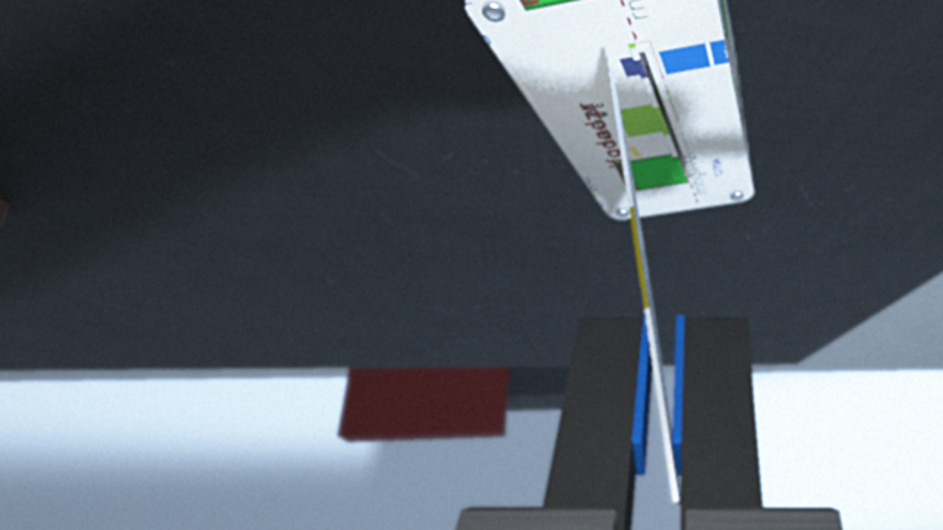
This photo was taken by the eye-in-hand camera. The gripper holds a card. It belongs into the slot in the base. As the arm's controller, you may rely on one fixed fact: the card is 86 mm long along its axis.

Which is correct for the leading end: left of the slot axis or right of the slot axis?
left
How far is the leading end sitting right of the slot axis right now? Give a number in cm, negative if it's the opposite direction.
-1.2
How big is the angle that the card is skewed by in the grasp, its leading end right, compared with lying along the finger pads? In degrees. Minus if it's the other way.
-10
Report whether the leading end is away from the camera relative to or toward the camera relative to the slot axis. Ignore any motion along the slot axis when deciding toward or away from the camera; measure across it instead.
toward
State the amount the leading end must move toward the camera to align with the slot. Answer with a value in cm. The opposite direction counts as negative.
-0.3
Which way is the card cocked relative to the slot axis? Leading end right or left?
left
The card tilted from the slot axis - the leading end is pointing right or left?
left
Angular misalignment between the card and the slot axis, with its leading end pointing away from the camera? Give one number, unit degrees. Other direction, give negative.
0
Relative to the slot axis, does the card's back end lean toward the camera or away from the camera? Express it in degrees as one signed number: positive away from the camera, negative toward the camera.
0
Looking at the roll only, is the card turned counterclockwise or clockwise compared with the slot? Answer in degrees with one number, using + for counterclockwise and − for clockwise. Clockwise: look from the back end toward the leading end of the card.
-10
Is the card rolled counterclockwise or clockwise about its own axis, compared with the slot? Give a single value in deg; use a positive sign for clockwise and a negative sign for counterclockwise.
10
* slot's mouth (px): [668, 123]
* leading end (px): [624, 139]
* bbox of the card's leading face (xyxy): [609, 70, 635, 190]
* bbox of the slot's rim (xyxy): [639, 54, 690, 175]
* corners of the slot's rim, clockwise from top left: [639, 55], [645, 54], [690, 174], [685, 175]
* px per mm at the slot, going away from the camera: 2.3
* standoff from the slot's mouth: 0.7 cm
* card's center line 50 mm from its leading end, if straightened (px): [628, 330]
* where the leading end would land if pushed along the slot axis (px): [623, 118]
